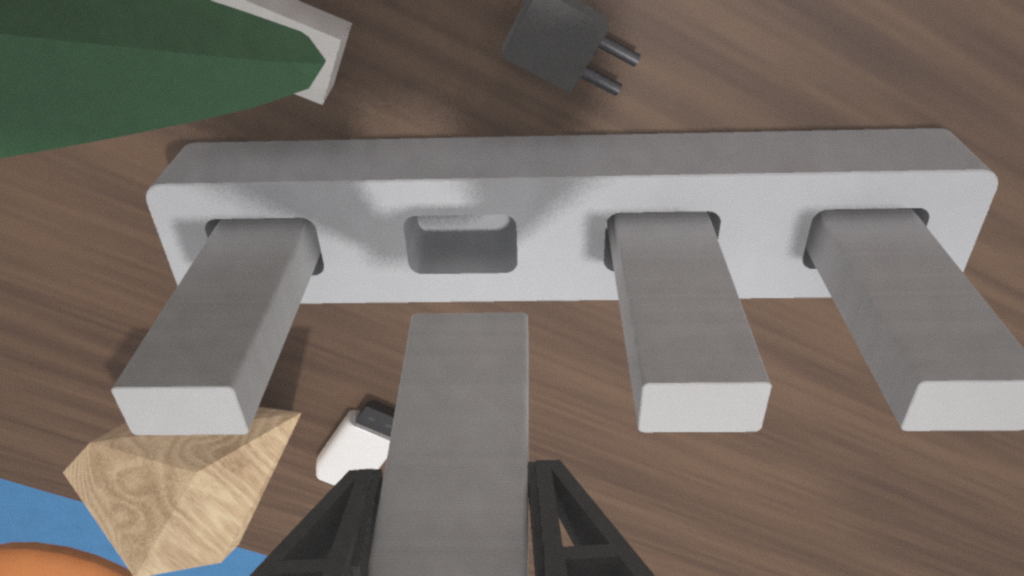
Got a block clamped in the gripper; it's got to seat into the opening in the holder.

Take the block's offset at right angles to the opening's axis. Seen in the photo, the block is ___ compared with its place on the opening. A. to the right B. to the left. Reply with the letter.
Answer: A
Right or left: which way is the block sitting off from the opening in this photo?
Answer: right
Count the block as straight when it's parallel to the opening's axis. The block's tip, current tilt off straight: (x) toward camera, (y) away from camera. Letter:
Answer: x
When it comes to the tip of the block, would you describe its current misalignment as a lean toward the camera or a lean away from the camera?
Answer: Toward
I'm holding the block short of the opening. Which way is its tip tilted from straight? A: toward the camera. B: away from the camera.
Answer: A
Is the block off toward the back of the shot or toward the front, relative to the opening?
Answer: Toward the front
